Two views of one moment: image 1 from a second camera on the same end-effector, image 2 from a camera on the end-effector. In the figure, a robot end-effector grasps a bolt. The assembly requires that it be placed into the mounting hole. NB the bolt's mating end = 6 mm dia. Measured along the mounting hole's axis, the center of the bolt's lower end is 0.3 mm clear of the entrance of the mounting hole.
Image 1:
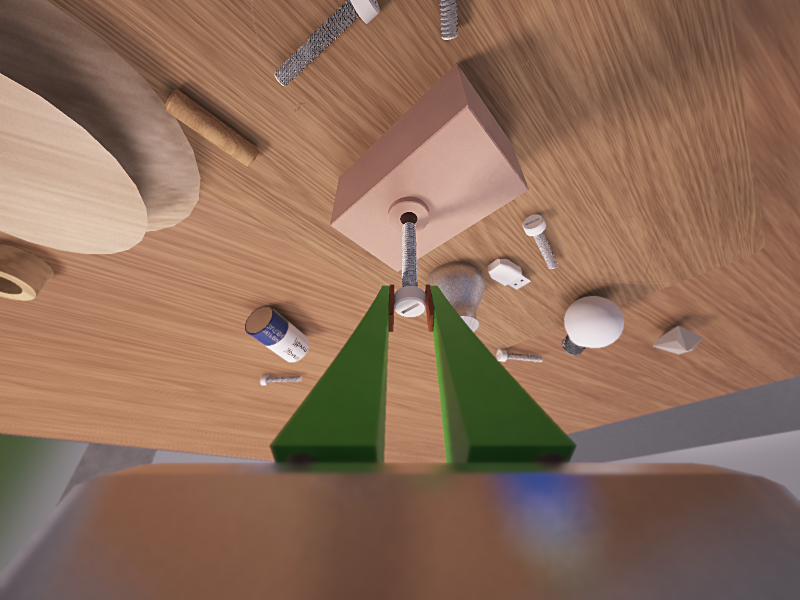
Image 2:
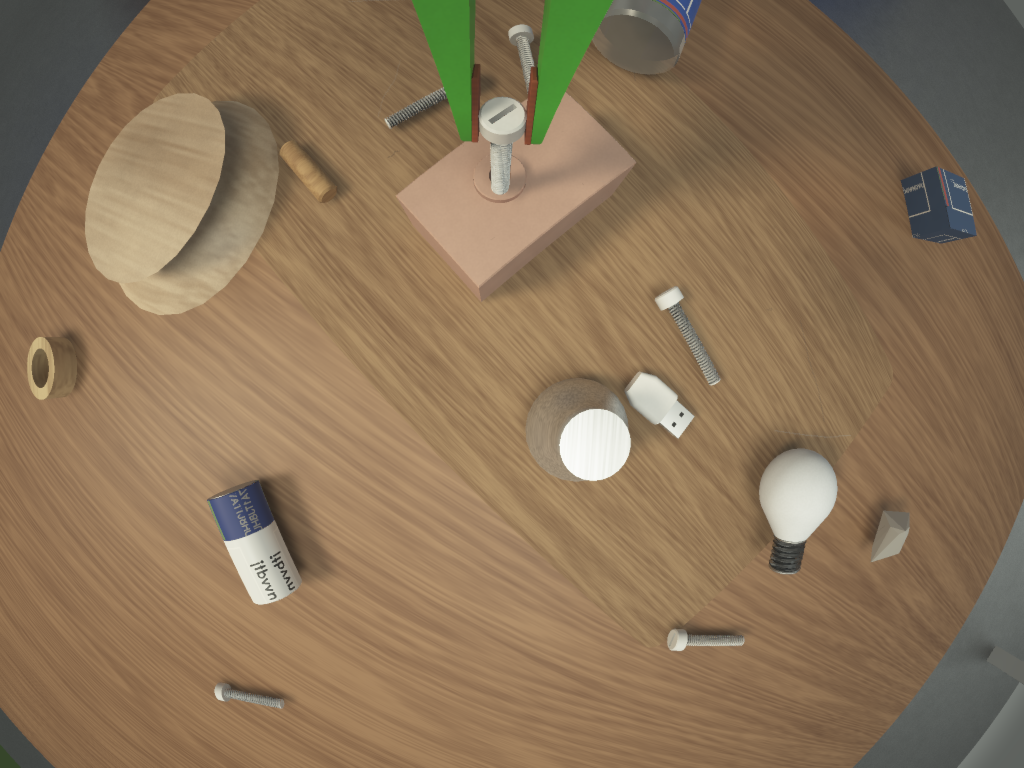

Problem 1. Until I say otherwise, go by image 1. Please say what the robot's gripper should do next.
Tilt the bolt's tail end 2.3° to the far side, pivoting on its tip. Shift the bolt 4.4 mm to the near side. Then guide it straight in.
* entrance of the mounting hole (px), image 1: (408, 218)
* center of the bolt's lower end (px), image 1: (409, 227)
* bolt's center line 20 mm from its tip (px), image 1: (409, 259)
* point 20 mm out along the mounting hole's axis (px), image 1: (409, 253)
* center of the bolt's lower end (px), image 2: (499, 187)
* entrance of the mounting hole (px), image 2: (499, 175)
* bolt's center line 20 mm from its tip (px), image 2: (500, 159)
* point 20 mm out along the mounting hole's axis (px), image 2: (501, 148)
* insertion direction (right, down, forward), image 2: [-0.05, -0.06, 1.00]
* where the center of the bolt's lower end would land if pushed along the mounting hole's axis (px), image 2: (499, 187)
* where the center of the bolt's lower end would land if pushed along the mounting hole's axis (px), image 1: (409, 226)
